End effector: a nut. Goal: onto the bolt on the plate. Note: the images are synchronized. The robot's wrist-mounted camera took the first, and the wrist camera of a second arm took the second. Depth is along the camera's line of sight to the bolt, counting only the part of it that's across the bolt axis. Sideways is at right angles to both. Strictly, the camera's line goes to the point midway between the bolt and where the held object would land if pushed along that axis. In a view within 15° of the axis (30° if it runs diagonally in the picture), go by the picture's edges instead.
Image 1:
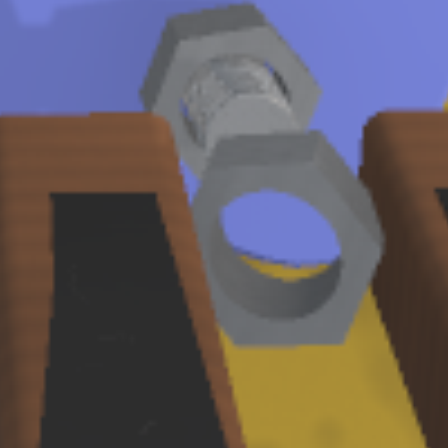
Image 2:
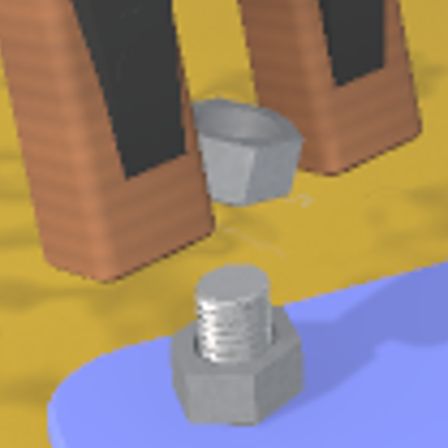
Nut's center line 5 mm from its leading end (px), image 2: (236, 123)
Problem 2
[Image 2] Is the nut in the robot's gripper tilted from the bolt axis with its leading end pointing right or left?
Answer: Left
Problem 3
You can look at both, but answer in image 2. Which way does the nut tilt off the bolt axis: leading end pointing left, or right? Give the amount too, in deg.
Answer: Left, 15 degrees
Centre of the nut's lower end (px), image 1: (283, 217)
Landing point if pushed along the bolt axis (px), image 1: (251, 150)
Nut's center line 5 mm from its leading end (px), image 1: (274, 254)
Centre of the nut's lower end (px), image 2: (222, 181)
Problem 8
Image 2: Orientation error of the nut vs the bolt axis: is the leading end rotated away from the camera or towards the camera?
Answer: Towards
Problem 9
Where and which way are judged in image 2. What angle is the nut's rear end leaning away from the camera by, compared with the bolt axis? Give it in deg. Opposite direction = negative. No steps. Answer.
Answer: 8
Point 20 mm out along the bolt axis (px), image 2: (221, 66)
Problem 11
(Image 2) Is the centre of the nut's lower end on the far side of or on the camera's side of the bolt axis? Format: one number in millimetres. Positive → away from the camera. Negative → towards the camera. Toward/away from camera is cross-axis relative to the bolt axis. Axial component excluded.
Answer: 1
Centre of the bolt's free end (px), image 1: (252, 140)
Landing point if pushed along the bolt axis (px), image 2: (228, 279)
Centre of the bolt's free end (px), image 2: (232, 282)
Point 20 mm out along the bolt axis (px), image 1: (329, 300)
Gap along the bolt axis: 9 mm
